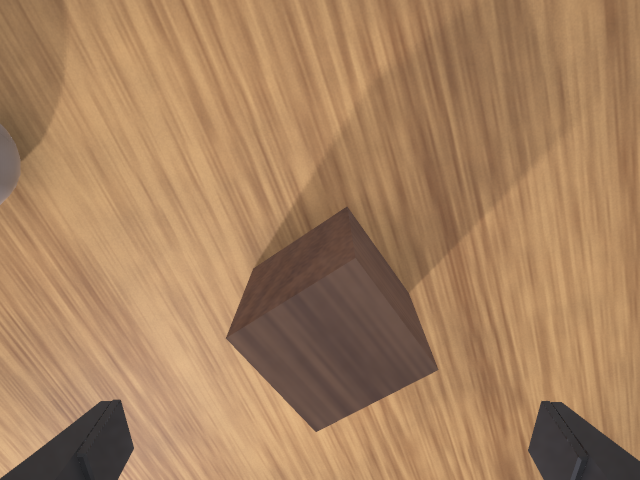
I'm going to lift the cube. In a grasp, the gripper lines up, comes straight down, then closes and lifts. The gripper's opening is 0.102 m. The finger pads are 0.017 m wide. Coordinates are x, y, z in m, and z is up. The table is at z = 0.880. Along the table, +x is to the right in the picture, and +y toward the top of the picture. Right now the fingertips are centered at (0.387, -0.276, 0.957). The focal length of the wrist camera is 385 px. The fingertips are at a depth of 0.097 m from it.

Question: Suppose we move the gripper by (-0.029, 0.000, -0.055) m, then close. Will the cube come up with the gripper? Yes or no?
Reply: No

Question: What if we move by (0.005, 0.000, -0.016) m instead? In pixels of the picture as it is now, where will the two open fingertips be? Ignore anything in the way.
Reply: (169, 379) and (522, 380)

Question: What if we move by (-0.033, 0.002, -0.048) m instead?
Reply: (102, 310) and (378, 309)
